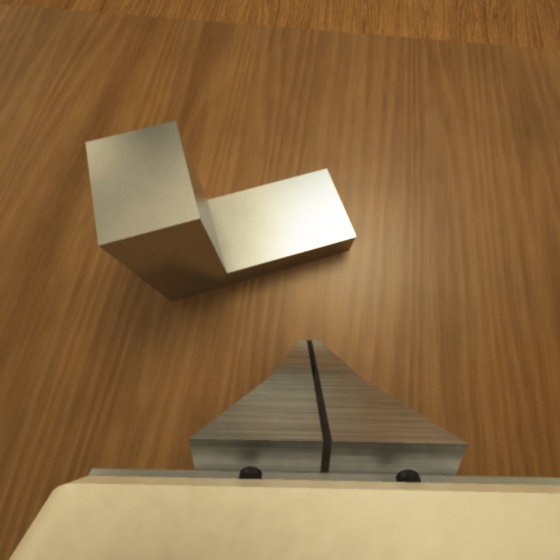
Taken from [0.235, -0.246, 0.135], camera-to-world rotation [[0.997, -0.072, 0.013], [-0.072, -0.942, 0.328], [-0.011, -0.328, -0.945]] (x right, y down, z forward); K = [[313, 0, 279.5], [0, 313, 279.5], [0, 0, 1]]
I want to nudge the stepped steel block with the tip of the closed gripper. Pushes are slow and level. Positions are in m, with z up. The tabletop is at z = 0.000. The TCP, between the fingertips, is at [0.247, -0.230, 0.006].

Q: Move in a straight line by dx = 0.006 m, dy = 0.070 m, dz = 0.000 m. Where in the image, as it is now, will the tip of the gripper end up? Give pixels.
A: [306, 196]

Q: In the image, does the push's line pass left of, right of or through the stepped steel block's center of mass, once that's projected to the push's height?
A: Right of it

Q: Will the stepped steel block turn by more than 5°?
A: Yes

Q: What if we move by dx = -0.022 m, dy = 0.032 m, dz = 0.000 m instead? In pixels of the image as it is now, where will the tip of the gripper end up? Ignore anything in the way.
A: [251, 274]

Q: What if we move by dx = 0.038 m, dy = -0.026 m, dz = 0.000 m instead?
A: [415, 405]
